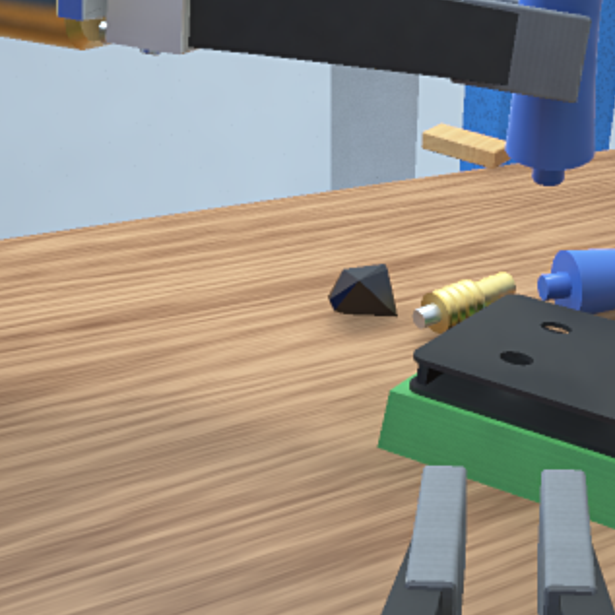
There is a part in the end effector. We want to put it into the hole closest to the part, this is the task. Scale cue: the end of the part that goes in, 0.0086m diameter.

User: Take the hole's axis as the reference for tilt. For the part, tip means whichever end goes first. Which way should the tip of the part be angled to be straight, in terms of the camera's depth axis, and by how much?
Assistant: Toward the camera, 17°

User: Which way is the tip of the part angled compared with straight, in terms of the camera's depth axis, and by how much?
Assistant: Away from the camera, 17°

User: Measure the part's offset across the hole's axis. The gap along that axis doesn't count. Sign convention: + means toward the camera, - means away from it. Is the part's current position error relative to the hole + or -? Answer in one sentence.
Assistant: The error is -.

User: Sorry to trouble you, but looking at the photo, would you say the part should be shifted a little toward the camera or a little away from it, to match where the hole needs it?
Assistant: toward

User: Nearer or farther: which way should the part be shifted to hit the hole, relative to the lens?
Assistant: Nearer

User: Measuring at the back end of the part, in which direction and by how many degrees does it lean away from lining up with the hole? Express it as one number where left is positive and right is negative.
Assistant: +5°

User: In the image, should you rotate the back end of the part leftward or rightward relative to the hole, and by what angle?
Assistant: Rightward, 5°

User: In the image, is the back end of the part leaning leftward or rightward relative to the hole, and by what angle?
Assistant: Leftward, 5°
